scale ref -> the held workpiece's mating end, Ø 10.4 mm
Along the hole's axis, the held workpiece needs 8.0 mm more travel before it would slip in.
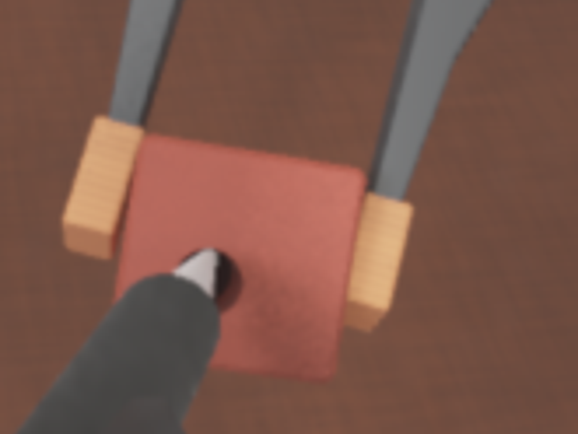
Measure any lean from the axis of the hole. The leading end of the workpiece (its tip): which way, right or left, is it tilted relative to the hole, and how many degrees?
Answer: Right, 9°

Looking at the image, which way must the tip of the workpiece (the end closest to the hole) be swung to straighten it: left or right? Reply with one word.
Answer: left

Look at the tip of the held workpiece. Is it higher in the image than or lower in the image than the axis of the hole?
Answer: Higher

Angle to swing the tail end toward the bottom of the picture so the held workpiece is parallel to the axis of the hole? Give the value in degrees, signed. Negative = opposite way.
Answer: -11
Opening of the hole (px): (208, 282)
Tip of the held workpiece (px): (209, 255)
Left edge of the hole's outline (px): (173, 283)
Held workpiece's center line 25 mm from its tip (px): (185, 294)
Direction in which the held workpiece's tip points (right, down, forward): [0.02, -0.20, 0.98]
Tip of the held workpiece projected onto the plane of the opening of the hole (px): (207, 254)
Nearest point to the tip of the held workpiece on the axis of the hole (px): (209, 285)
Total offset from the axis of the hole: 5 mm
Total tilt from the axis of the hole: 14°
